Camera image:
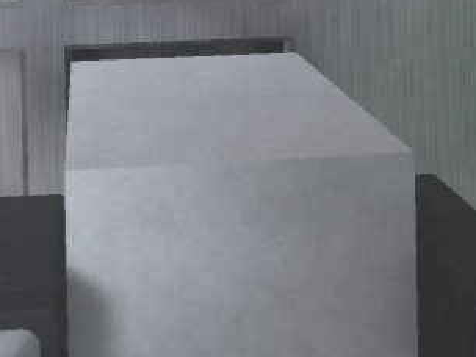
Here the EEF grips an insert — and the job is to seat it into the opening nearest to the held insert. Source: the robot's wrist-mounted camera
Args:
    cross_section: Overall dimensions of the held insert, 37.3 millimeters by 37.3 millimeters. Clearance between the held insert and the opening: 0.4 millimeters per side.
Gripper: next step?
It's lined up and straight, so push it straight in.

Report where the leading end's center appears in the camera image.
(187, 169)

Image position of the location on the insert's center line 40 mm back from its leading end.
(244, 332)

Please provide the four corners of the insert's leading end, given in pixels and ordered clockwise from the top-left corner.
(71, 61), (296, 52), (300, 275), (76, 289)

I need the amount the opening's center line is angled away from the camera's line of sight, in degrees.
23.8°

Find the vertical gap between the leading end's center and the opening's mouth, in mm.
4 mm

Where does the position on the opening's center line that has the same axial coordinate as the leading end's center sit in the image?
(187, 168)

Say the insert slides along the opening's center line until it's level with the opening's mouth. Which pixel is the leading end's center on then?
(183, 158)
